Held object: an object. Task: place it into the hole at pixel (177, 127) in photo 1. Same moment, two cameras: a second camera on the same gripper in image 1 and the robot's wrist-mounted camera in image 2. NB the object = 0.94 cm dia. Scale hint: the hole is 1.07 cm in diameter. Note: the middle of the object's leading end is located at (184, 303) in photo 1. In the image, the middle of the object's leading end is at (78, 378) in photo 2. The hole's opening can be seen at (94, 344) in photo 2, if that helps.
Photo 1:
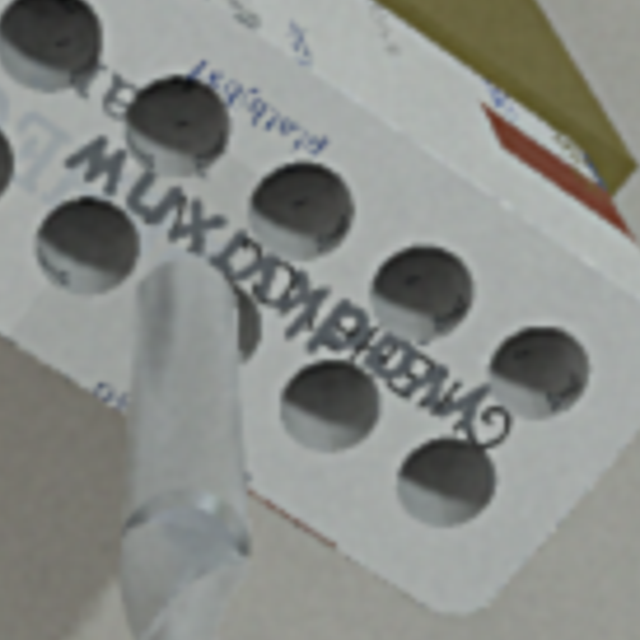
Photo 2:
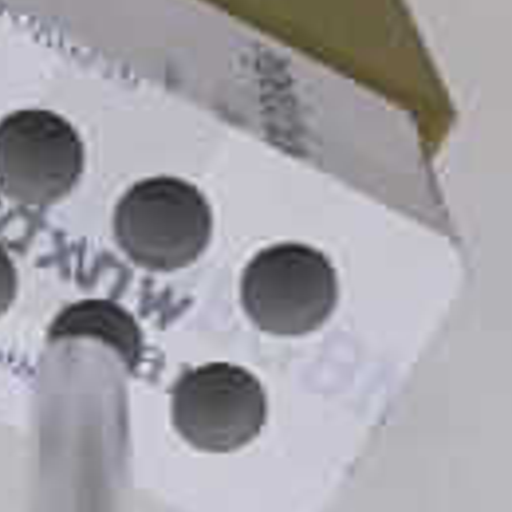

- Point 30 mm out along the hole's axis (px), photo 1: (188, 233)
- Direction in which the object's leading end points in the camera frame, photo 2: [0.01, -0.40, 0.92]
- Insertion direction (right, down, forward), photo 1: [-0.02, -0.41, 0.91]
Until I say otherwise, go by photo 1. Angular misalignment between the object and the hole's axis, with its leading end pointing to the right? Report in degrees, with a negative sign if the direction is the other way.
+2
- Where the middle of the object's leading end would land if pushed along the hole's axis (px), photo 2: (88, 283)
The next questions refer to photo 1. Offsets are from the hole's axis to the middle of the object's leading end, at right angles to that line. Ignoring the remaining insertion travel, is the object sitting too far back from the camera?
Yes.
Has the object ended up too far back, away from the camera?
Yes
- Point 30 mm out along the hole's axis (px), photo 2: (85, 449)
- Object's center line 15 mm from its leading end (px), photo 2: (78, 437)
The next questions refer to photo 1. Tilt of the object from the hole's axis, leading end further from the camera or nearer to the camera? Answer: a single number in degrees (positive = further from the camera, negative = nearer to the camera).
+1
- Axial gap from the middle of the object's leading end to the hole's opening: 29.2 mm
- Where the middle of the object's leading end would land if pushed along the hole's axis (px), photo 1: (174, 194)
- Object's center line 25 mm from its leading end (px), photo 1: (184, 416)
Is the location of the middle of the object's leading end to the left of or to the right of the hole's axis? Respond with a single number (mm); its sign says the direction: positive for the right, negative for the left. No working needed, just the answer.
-1.0
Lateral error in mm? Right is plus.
-1.0 mm
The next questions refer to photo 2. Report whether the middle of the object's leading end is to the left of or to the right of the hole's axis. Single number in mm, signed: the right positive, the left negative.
-1.3
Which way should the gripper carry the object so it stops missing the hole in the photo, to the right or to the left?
It should carry it to the right.
